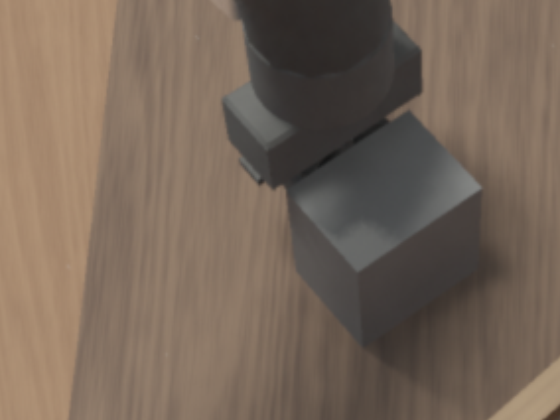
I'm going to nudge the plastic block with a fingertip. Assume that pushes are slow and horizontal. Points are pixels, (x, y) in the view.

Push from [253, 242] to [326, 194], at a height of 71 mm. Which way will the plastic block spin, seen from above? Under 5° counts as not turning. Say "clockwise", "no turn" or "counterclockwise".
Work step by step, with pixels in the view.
In the view, it goes mostly right.
The center of mass is at [385, 231]. Projected to the push's height, it's at [384, 198].
The push's line passes above the center of mass.
Pushing right, above the center of mass, turns it clockwise.
Answer: clockwise
